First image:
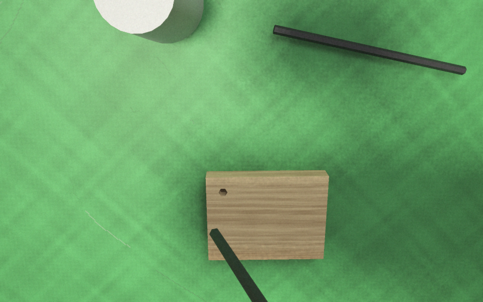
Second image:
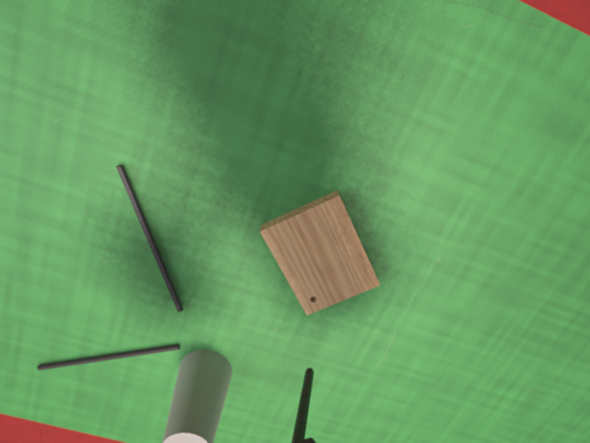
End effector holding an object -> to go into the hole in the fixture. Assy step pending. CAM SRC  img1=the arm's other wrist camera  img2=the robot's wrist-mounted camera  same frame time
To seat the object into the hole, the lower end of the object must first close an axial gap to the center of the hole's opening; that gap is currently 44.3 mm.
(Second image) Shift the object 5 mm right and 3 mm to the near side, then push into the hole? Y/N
No. Tilt the object's tail end 6 deg right and 20 deg to the far side, pivoting on its leading end. Then make that move, and push it straight in.
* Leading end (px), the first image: (214, 232)
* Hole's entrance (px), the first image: (223, 192)
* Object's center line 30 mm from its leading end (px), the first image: (253, 292)
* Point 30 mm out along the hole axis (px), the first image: (220, 226)
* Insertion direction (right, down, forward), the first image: [-0.01, -0.30, 0.95]
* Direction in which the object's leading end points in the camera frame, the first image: [-0.37, -0.29, 0.88]
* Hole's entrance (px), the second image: (313, 299)
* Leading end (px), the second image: (309, 371)
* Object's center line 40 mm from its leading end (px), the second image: (299, 431)
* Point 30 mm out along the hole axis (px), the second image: (318, 339)
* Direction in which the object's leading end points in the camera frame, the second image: [0.11, -0.05, 0.99]
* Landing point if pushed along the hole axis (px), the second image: (304, 305)
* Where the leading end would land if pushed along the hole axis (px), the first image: (219, 179)
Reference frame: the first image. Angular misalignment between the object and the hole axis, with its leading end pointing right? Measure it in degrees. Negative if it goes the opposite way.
-21
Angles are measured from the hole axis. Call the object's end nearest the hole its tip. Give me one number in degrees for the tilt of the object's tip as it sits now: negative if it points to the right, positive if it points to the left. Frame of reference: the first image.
+21°
